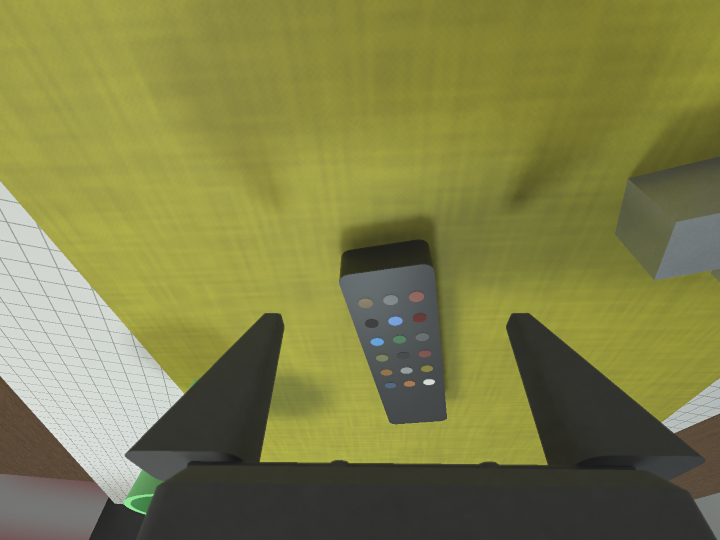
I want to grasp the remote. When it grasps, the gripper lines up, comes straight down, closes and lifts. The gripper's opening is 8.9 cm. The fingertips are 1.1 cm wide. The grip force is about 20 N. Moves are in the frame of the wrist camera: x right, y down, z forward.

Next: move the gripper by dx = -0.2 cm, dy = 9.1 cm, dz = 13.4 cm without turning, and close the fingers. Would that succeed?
No

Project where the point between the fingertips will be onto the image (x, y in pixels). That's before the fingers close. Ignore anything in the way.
[374, 411]

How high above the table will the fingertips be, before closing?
0.5 cm

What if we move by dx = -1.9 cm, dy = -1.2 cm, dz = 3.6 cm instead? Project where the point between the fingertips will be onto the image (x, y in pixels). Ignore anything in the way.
[349, 286]

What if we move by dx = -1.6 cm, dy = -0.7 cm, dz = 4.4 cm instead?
[355, 294]

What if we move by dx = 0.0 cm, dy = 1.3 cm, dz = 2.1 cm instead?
[390, 342]

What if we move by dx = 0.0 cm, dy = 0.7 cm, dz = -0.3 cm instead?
[395, 339]

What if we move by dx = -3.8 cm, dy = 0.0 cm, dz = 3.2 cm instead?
[310, 310]

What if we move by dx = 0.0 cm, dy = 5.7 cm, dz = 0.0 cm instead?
[394, 464]

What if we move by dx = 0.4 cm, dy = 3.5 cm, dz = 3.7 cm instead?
[394, 378]
